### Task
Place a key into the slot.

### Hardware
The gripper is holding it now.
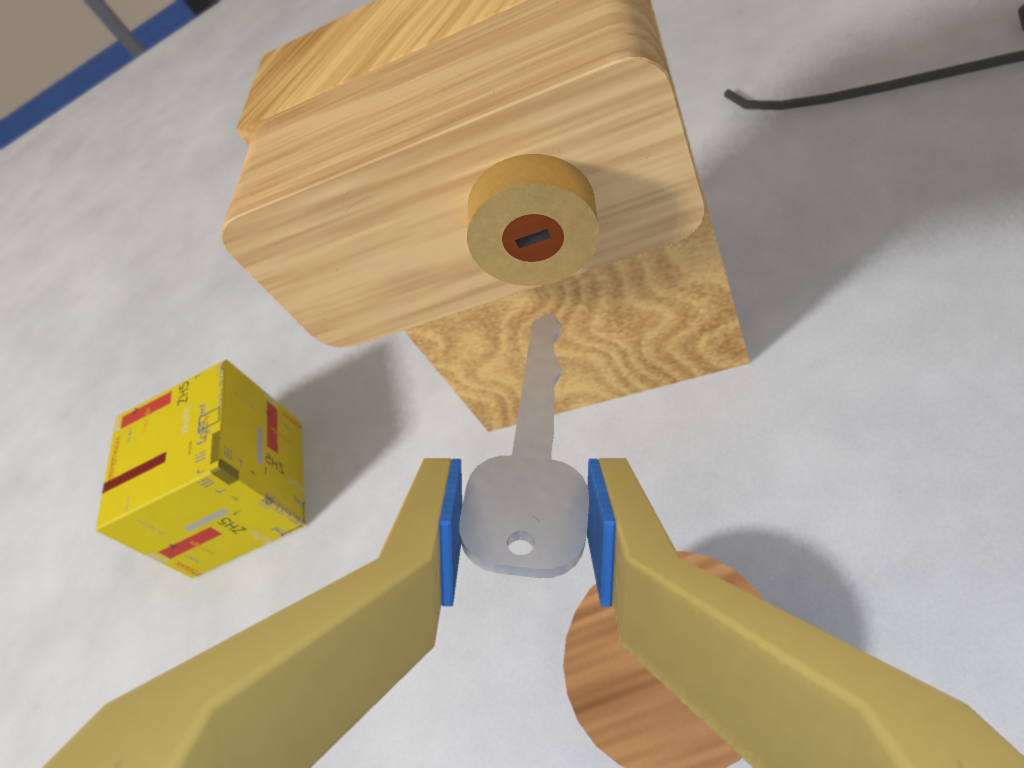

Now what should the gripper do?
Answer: Swing the key's tail end 8° right and 4° farther from the camera, pivoting on its tip. Turn it 23° counterclockwise, as seen from its tail end. Move the key 2 mm left and 5 mm closer to the camera. Then slide it straight in.

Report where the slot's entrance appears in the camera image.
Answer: [533, 238]

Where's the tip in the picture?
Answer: [550, 317]

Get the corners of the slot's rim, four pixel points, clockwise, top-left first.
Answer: [514, 240], [547, 228], [551, 237], [519, 248]

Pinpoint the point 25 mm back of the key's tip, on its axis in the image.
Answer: [537, 420]

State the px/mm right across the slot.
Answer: 5.0

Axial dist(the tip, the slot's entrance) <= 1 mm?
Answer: no

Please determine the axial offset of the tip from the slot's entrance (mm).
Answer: 18

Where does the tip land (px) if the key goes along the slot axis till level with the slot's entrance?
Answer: [545, 255]
